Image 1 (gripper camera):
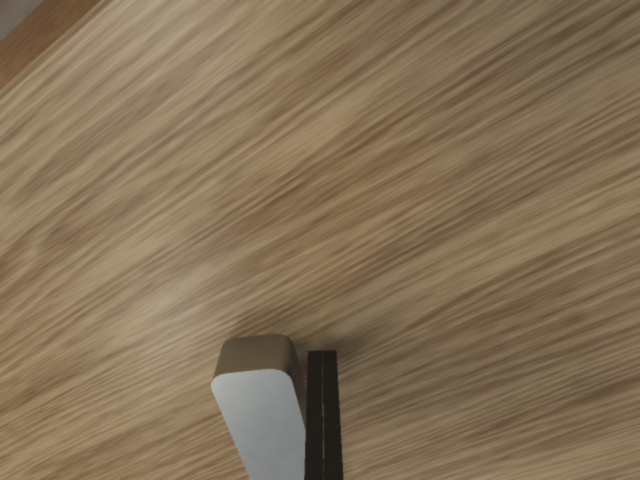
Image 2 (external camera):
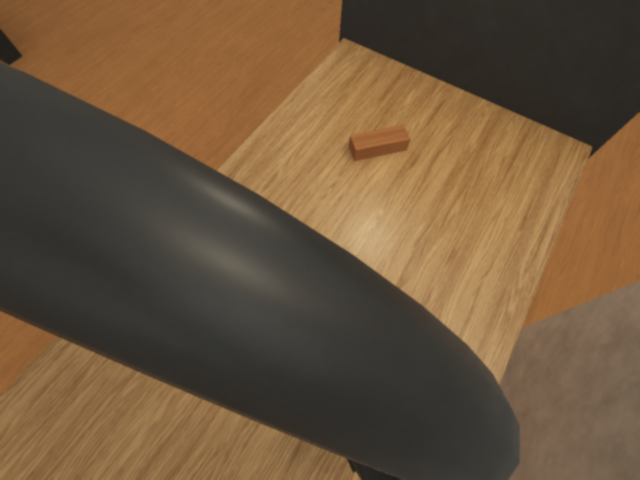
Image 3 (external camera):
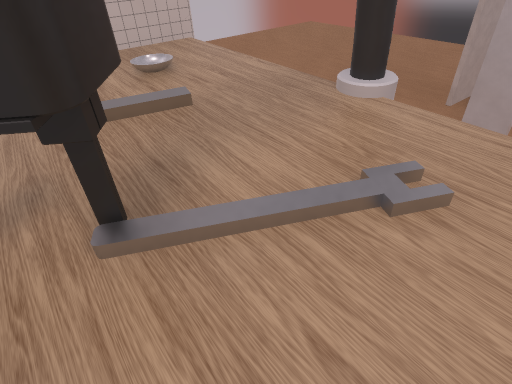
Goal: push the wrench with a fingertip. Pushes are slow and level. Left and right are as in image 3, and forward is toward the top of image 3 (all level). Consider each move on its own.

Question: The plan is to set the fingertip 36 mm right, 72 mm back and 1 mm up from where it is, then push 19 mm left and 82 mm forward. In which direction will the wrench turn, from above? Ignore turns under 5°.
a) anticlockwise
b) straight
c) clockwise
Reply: c

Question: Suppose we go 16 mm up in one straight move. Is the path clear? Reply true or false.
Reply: true

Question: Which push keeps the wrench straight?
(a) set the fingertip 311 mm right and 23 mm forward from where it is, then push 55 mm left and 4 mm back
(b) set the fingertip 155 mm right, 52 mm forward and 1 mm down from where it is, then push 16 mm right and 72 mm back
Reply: (a)
